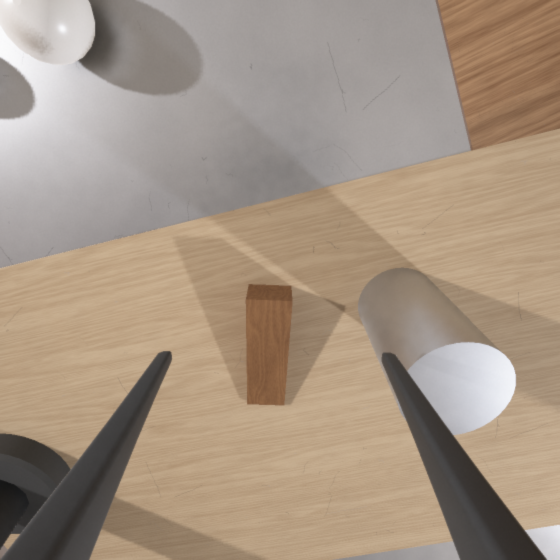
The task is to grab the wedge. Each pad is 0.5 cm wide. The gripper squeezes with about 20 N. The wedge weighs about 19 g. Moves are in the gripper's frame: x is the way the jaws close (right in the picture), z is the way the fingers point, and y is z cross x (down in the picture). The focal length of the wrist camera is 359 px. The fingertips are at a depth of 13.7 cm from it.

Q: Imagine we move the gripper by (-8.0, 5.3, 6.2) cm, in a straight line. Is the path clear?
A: Yes.
